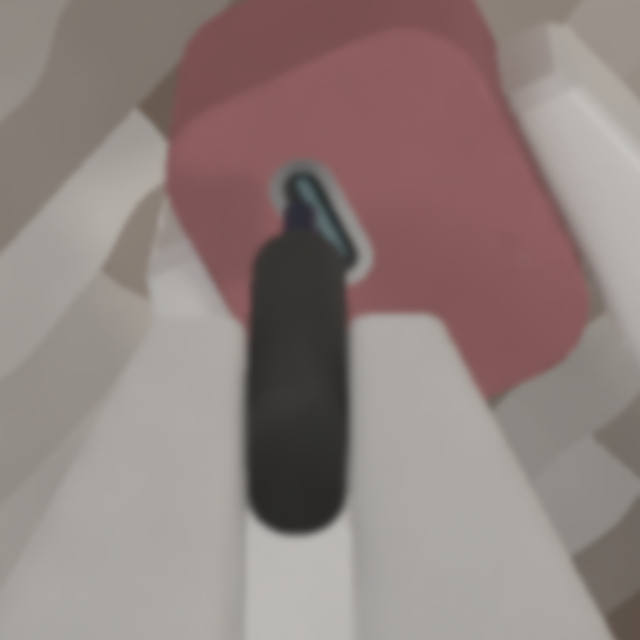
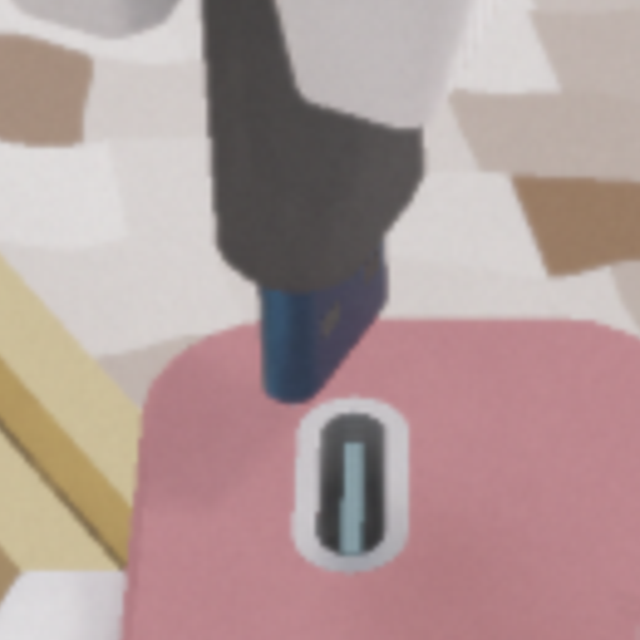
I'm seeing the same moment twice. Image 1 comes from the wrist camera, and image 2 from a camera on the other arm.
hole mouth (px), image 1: (321, 223)
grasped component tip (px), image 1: (300, 253)
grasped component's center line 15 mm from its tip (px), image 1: (298, 355)
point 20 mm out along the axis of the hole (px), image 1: (321, 354)
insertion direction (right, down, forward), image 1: [-0.02, -0.40, 0.92]
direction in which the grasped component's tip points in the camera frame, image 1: [-0.02, -0.40, 0.92]
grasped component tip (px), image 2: (326, 345)
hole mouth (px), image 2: (351, 483)
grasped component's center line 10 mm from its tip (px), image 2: (319, 154)
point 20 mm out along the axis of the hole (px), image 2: (340, 106)
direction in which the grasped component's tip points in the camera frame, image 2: [0.00, 0.74, 0.67]
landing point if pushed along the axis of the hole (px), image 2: (330, 461)
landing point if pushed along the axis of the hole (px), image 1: (301, 213)
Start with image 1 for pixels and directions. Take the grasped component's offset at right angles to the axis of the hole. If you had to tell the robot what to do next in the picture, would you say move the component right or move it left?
I'd say move it right.
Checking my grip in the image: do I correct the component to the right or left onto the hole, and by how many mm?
Right, 1.4 mm
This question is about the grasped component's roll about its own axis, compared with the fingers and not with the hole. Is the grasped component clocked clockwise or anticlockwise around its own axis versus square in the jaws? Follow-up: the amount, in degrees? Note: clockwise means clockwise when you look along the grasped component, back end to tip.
0°
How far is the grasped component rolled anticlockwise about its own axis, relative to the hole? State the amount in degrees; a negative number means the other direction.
-26
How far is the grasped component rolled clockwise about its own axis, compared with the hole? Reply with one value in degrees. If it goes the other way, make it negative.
26
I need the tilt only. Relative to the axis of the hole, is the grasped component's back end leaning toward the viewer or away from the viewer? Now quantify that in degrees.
0°
